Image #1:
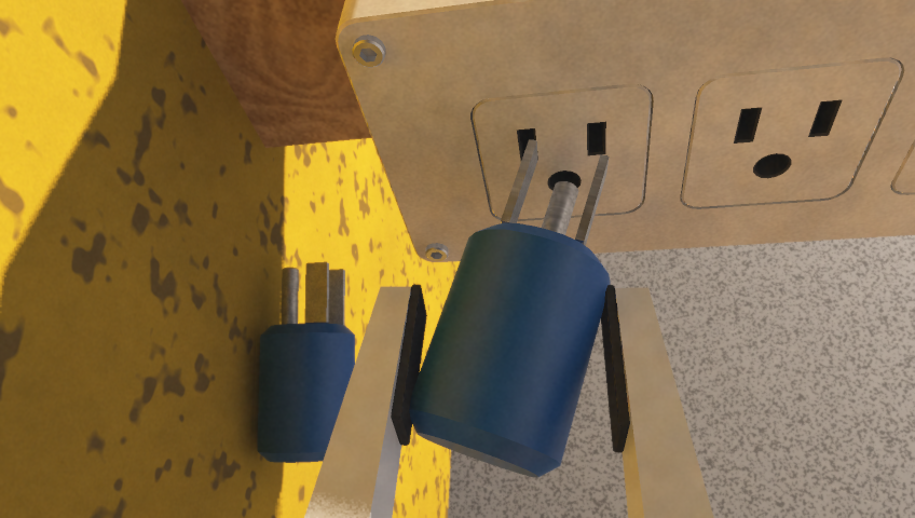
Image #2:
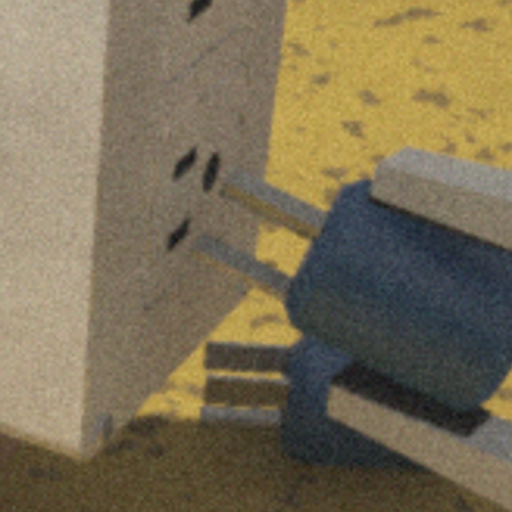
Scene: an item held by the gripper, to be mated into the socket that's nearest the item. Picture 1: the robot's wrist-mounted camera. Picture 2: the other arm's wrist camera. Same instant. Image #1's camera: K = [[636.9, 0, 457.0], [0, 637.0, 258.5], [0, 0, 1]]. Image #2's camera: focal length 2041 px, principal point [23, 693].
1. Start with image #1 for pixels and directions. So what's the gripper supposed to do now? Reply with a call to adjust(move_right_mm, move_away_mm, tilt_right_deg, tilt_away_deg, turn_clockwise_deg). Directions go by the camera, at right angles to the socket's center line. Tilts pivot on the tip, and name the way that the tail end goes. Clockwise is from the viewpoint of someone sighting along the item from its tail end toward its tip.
adjust(-0.8, 2.6, 18, -12, -5)
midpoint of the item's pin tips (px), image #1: [567, 170]
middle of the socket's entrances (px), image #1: [563, 161]
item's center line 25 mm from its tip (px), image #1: [529, 292]
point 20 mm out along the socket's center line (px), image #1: [567, 244]
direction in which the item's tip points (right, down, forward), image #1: [0.33, -0.89, 0.33]
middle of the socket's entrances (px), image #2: [195, 186]
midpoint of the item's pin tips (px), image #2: [217, 197]
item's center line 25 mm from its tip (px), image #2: [356, 266]
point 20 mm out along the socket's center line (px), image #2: [309, 220]
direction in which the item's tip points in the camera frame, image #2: [-0.90, -0.44, -0.02]
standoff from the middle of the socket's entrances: 5 mm
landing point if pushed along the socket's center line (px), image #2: [189, 188]
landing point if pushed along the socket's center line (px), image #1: [566, 151]
